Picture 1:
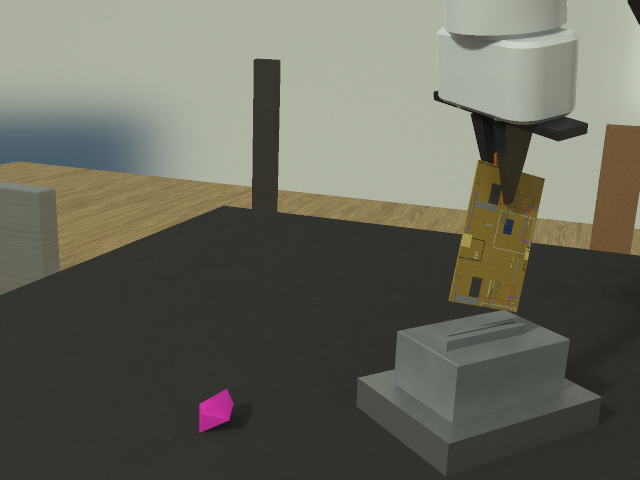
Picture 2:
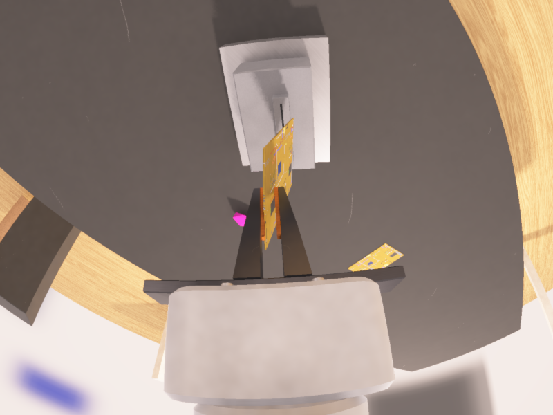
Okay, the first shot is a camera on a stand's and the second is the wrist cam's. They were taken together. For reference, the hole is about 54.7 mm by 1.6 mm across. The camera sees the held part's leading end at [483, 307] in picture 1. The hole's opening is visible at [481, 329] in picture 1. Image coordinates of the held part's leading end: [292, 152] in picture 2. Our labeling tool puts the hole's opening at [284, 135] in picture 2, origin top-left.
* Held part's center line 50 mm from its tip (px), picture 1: [500, 227]
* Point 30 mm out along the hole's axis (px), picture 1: [485, 283]
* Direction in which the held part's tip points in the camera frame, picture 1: [-0.20, 0.98, 0.02]
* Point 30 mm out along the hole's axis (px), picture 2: [282, 154]
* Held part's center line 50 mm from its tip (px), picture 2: [279, 176]
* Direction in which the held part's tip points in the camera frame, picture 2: [0.20, -0.47, 0.86]
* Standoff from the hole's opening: 18 mm
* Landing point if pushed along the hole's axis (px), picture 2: [292, 141]
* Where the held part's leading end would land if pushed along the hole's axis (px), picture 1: [480, 334]
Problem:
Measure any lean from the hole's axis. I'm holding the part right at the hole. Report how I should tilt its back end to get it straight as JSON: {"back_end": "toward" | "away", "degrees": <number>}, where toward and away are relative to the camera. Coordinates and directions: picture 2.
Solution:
{"back_end": "away", "degrees": 14}
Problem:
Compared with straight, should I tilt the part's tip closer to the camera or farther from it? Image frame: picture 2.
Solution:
Closer to the camera.
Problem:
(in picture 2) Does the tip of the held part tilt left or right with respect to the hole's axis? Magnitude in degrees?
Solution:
Right, 9°
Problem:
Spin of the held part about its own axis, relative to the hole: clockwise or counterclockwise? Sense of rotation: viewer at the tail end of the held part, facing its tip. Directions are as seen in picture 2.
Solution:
Clockwise
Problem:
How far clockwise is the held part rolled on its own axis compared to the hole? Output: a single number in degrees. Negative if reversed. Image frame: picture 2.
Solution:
4
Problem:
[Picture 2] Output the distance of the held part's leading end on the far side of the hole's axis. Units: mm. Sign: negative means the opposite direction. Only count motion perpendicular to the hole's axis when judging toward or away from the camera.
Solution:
5
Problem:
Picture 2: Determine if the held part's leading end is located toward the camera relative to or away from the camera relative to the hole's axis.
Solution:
Away
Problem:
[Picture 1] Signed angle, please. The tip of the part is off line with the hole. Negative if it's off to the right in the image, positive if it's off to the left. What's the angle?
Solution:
6°
